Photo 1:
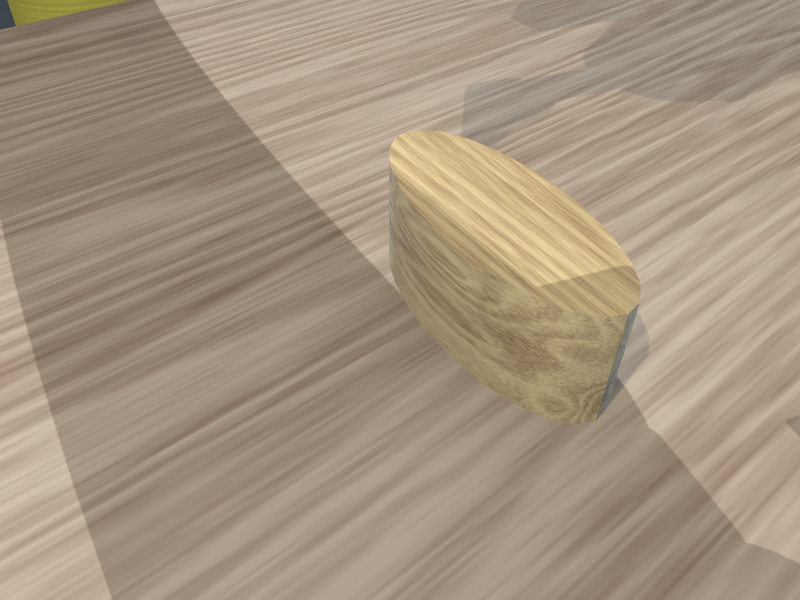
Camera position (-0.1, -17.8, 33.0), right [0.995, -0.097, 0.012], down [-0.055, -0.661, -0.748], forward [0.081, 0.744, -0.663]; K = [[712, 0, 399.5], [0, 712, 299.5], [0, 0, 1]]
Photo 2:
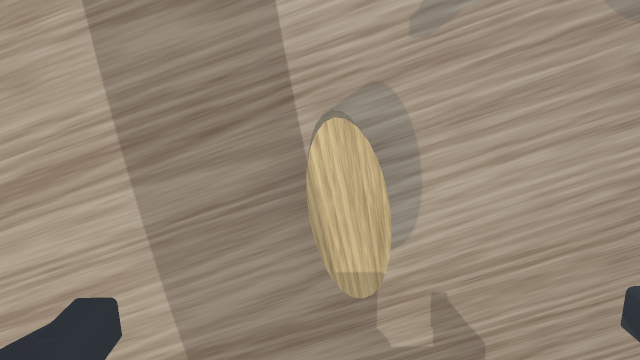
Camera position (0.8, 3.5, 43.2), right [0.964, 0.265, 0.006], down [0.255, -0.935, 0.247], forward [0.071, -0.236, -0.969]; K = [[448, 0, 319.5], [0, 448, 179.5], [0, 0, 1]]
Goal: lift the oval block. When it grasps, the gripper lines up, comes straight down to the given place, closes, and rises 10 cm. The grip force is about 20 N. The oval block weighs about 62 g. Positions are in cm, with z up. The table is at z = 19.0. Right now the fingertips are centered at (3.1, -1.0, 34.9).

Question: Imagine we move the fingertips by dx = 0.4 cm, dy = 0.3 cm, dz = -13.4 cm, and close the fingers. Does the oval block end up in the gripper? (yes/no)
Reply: yes

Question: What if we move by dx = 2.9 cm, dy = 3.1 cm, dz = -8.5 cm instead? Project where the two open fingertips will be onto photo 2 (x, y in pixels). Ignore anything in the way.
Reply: (305, 142) and (578, 136)

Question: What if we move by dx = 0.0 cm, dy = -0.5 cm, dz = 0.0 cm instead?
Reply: (117, 336) and (612, 326)

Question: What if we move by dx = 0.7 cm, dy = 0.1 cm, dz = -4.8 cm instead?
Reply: (209, 236) and (541, 229)
